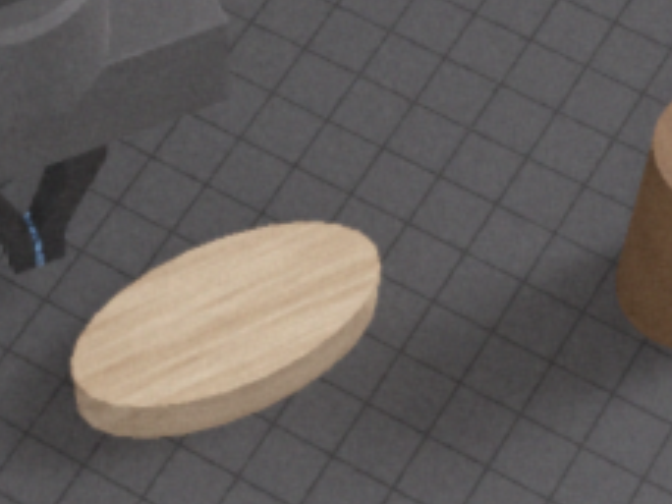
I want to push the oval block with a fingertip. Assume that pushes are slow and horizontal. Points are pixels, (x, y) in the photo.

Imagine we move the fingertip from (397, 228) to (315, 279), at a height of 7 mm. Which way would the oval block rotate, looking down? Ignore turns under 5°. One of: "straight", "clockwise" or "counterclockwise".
straight
